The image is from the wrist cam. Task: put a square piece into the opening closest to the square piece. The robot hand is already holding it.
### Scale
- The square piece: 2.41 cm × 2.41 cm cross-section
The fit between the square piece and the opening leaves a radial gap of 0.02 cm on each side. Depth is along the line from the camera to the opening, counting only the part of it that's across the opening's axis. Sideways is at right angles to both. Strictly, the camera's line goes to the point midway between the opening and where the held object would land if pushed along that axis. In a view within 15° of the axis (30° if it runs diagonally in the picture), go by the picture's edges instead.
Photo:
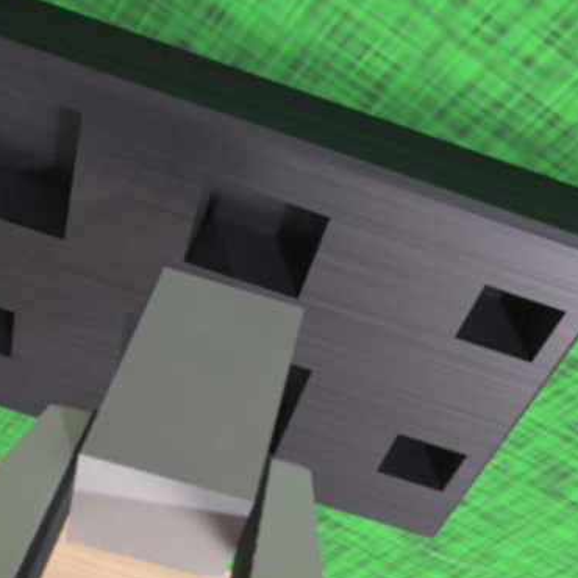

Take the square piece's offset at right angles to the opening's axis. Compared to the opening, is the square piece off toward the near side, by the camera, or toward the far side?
Toward the far side, 1.1 mm.
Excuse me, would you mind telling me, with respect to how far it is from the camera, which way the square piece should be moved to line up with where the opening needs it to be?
Nearer the camera
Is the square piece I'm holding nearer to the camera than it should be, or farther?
It's farther than it should be.
